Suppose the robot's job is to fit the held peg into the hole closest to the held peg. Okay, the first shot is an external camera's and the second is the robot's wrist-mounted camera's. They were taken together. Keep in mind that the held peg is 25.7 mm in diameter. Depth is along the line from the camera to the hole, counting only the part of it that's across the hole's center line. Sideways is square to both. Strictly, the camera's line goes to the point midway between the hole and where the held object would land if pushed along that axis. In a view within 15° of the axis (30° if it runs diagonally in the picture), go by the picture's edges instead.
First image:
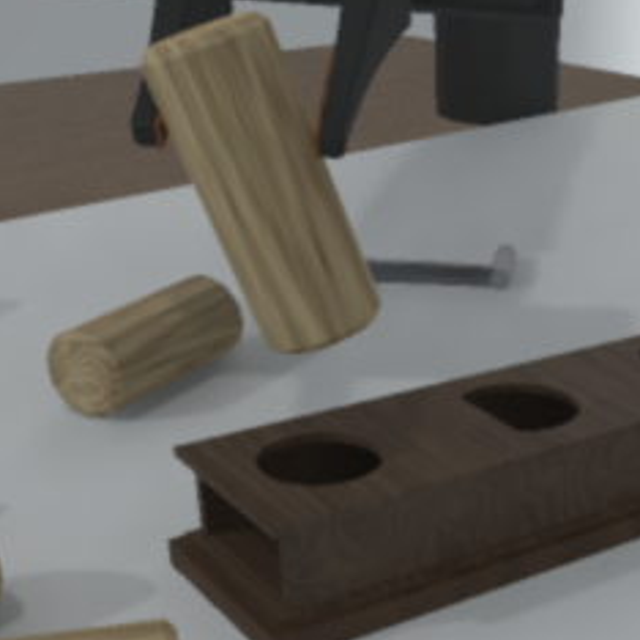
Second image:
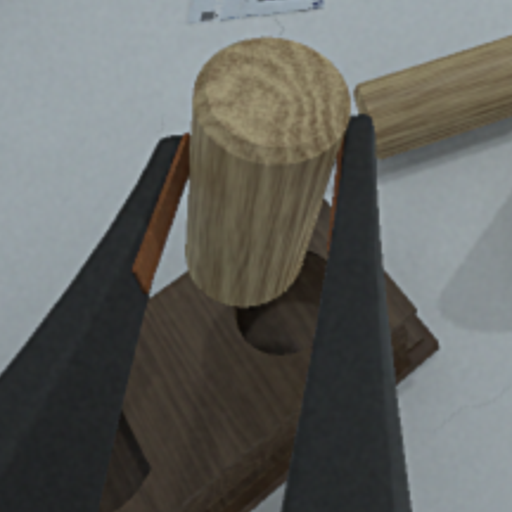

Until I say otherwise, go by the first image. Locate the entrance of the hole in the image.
x=320, y=458

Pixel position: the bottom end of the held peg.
x=327, y=330

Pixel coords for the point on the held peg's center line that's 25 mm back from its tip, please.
x=279, y=217

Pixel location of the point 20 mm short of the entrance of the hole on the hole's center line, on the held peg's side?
x=314, y=372

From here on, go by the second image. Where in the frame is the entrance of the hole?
x=287, y=299

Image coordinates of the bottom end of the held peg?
x=244, y=253

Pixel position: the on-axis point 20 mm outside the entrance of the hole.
x=268, y=267

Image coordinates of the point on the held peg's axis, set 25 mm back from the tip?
x=254, y=199

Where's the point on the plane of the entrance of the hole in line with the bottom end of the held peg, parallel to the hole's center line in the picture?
x=274, y=301

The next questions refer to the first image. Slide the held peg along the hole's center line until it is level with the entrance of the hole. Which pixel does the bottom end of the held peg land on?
x=334, y=458

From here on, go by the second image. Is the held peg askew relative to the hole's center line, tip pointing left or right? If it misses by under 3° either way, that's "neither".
Left

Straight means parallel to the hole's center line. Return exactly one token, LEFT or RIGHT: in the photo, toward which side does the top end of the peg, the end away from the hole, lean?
RIGHT

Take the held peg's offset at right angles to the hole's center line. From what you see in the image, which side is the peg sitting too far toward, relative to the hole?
The left

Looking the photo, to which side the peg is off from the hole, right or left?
Left

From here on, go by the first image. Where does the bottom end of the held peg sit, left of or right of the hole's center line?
Right
